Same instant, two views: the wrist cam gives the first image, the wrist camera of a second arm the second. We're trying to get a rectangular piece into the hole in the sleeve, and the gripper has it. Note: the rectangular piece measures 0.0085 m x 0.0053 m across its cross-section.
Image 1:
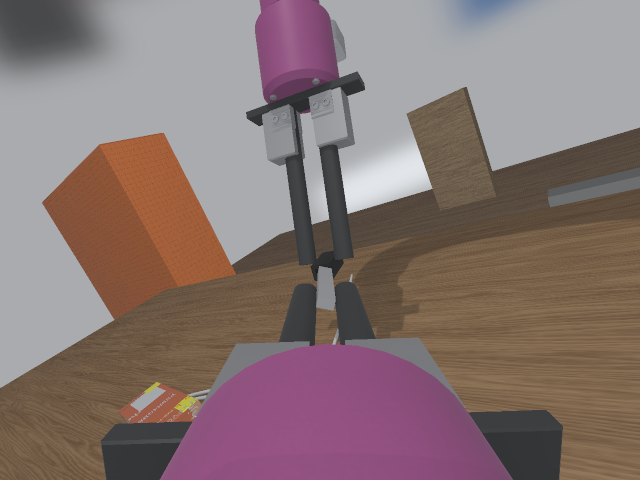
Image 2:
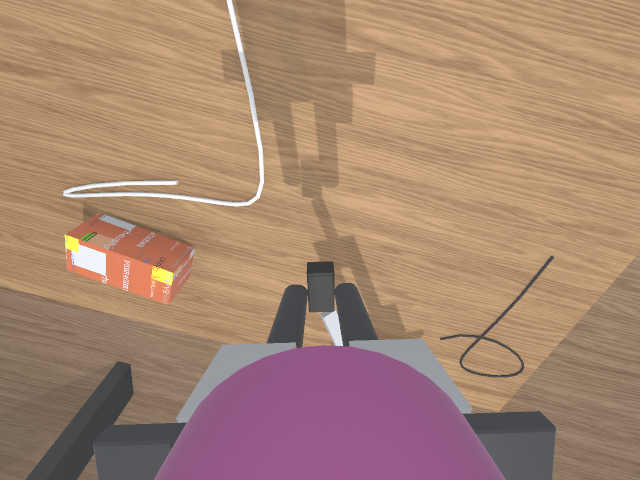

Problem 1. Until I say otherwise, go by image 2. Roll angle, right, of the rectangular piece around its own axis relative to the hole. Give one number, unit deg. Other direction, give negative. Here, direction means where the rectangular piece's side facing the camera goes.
26

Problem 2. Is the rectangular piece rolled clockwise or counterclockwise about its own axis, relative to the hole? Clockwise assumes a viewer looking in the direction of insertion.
clockwise

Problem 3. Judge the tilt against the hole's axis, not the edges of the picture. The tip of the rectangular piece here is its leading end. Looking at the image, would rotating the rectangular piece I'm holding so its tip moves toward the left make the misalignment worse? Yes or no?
Yes

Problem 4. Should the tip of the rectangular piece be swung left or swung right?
It should be swung right.

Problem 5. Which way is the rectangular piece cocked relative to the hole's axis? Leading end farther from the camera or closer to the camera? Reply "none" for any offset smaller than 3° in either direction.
farther

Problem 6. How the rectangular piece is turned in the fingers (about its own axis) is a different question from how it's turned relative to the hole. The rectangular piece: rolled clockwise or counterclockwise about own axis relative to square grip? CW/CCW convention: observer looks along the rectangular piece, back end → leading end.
clockwise

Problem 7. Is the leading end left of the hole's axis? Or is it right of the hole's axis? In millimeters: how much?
right, 3.6 mm

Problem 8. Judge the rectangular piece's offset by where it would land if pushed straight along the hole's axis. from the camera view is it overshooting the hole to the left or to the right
to the right

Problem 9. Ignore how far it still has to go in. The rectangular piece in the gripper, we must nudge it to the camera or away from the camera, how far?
Away from the camera, 1.9 mm.

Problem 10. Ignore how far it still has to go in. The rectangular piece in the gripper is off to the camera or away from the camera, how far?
To the camera, 1.9 mm.
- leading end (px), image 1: [324, 270]
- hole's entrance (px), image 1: [322, 272]
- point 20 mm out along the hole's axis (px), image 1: [312, 284]
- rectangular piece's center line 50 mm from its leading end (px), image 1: [325, 292]
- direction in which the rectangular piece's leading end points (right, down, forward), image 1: [0.00, -0.14, 0.99]
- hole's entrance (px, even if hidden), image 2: [321, 305]
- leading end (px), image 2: [327, 312]
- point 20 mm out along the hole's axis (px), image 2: [322, 330]
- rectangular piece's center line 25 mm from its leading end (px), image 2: [342, 344]
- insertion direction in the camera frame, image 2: [-0.02, -0.88, -0.48]
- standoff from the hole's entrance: 3.5 mm
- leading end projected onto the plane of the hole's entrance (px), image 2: [327, 307]
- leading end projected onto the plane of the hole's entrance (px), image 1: [326, 268]
